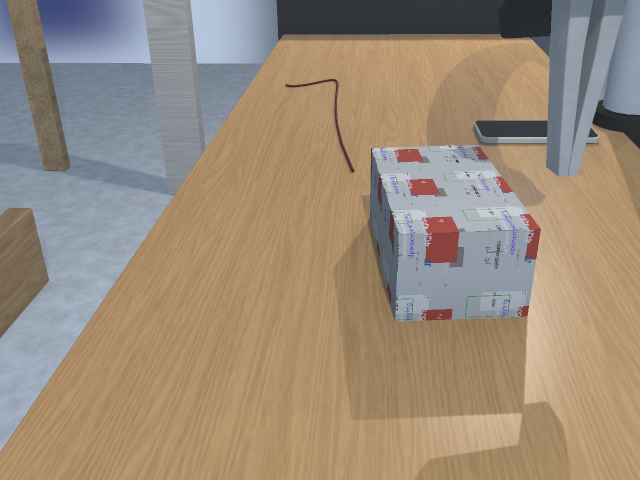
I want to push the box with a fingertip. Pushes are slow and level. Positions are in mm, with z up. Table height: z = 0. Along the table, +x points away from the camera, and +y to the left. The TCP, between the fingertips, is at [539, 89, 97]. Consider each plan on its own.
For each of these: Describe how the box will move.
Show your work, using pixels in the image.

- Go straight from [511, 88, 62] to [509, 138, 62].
Center of mass: [441, 223]
Path: [567, 233] to [494, 236]
Looking along the push, its line passes 76 mm left of the center of mass.
Pushing on the left turns it clockwise.
Answer: It slides, and turns clockwise by about 15° (seen from above).

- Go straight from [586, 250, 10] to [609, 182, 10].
Center of mass: [441, 223]
Path: [331, 251] to [410, 238]
Looking along the push, its line passes 30 mm left of the center of mass.
Pushing on the left turns it clockwise.
Answer: It slides, and turns clockwise by about 15° (seen from above).

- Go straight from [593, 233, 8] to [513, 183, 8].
Center of mass: [441, 223]
Path: [351, 249] to [423, 300]
Looking along the push, its line passes 57 mm right of the center of mass.
Pushing on the right turns it counterclockwise.
Answer: It slides, and turns counterclockwise by about 20° (seen from above).

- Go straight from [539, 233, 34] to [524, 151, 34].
Center of mass: [441, 223]
Path: [353, 253] to [468, 261]
Looking along the push, its line passes 58 mm right of the center of mass.
Pushing on the right turns it counterclockwise.
Answer: It slides, and turns counterclockwise by about 35° (seen from above).

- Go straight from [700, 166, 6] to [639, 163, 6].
Center of mass: [441, 223]
Path: [415, 197] to [427, 225]
The line of the push goes through the center of mass.
That leaves almost no lever to turn it.
Answer: It slides along with almost no turn.
